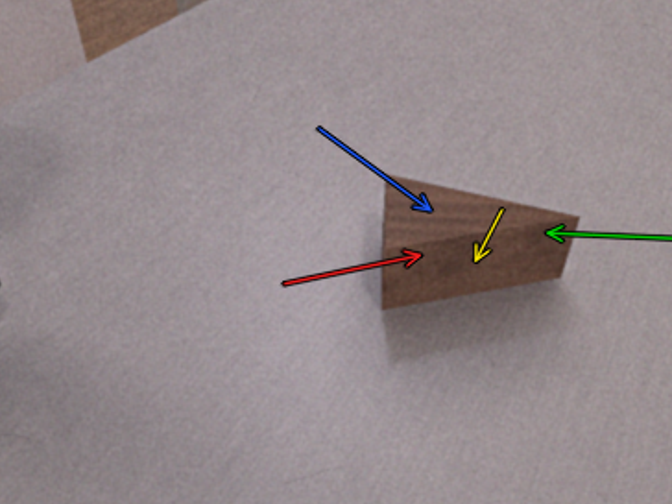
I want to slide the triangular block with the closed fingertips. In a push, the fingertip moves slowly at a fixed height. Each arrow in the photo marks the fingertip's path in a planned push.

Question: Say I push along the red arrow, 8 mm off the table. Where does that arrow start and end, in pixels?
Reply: From [284, 283] to [419, 255]

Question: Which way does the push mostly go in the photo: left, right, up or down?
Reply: right

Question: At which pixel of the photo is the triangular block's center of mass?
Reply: [445, 243]

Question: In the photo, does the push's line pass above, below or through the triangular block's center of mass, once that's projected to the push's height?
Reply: Through it

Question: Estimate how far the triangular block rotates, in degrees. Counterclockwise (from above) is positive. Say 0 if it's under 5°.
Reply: 0
